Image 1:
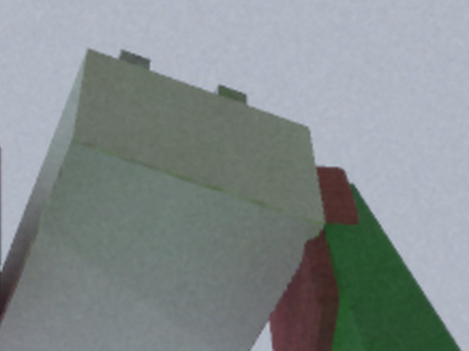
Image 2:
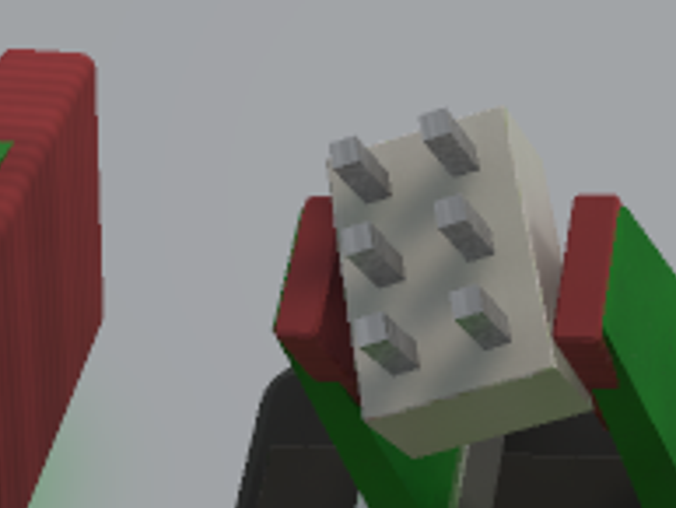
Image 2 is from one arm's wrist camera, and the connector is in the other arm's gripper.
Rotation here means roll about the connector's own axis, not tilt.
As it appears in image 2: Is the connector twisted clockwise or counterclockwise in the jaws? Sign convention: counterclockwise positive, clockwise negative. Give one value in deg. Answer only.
17
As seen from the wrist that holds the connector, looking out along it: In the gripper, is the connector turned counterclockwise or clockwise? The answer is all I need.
Clockwise
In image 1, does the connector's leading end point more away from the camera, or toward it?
Away
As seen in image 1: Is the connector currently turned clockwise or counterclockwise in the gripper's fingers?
Clockwise
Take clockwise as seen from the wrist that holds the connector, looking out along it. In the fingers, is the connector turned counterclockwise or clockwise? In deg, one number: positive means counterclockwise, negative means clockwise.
-17
